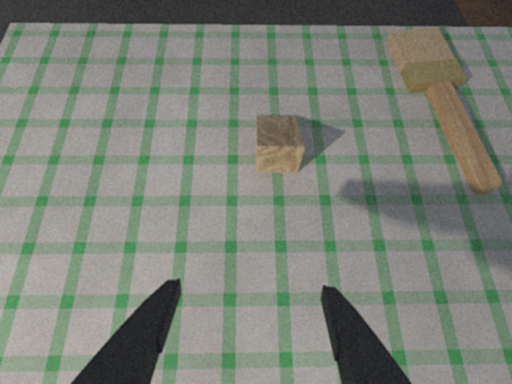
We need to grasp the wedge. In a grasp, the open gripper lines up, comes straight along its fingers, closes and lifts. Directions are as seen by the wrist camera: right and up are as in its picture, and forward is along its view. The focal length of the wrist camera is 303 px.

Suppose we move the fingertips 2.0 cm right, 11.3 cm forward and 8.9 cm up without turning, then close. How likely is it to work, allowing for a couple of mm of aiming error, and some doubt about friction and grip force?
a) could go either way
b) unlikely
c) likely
a

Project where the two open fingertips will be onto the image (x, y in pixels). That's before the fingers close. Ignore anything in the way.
(241, 130) and (316, 133)

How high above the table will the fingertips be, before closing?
2.4 cm

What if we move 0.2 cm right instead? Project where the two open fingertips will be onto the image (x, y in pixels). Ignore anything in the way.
(187, 285) and (327, 291)

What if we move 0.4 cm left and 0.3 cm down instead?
(172, 293) and (312, 299)

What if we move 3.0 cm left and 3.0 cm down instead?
(112, 354) and (252, 360)

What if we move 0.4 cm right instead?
(189, 285) and (329, 291)

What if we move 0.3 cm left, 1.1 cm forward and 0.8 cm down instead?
(180, 294) and (308, 300)

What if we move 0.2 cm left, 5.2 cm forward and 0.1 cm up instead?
(198, 257) and (298, 261)
